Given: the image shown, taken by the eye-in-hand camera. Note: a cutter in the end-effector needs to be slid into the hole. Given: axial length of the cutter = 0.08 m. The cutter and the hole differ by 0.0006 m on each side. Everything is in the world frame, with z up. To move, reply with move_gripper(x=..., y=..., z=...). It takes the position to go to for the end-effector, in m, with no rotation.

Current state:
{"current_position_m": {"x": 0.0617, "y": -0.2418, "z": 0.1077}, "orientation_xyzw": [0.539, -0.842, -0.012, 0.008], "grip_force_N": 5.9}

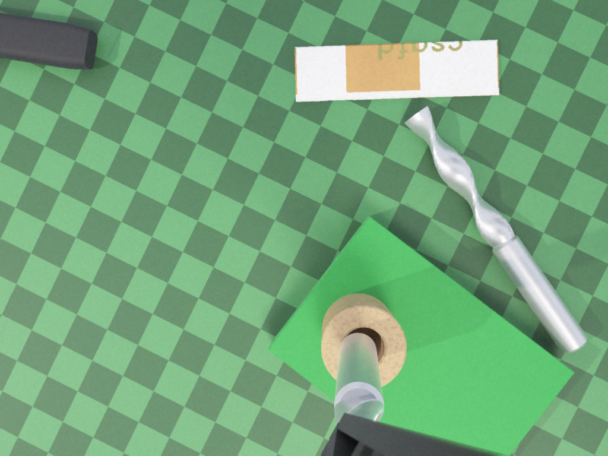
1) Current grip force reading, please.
5.9 N
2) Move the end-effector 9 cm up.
move_gripper(x=0.0617, y=-0.2418, z=0.1977)
